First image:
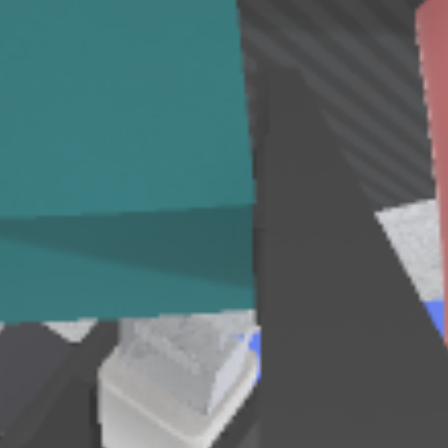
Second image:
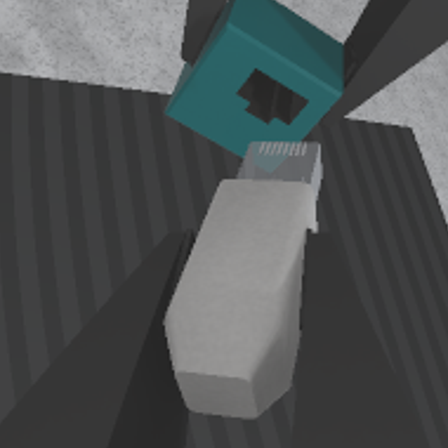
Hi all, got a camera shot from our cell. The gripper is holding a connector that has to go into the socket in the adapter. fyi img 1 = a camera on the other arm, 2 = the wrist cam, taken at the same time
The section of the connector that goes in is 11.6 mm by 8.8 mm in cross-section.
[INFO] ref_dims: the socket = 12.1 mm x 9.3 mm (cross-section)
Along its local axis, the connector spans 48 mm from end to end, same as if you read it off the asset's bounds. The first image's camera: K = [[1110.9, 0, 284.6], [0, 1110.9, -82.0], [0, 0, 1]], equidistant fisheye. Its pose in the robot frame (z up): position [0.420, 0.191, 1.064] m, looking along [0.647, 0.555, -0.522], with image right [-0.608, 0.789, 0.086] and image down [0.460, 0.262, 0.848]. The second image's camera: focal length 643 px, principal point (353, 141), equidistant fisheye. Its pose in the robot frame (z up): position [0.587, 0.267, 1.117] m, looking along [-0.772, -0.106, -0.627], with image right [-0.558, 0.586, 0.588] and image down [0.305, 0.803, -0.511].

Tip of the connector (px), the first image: (187, 315)
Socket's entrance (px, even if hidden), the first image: (130, 234)
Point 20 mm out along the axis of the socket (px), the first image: (150, 319)
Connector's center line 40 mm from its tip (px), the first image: (170, 431)
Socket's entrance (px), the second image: (272, 97)
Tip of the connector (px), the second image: (287, 157)
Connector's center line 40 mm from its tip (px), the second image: (231, 343)
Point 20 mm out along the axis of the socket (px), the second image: (260, 165)
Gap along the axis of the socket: 0.0162 m
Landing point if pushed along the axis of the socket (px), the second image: (294, 103)
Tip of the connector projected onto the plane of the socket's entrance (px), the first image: (176, 245)
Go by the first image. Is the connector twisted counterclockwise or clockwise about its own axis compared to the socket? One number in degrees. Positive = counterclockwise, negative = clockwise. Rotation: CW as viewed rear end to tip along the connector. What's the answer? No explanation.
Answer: 39
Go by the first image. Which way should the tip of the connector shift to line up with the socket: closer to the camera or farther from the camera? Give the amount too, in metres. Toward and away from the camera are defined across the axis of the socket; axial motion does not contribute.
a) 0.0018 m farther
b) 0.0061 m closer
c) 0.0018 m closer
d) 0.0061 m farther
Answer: a
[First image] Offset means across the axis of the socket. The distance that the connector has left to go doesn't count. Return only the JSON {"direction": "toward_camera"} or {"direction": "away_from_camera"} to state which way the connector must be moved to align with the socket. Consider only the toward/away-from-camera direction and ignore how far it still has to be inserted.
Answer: {"direction": "away_from_camera"}
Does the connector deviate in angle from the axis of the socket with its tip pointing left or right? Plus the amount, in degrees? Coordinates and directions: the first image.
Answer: Right, 7°
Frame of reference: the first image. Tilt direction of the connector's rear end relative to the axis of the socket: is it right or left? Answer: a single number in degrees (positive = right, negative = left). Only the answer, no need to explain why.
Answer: -7
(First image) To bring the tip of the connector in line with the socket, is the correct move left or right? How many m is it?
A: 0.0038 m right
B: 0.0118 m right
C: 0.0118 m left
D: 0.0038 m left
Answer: D
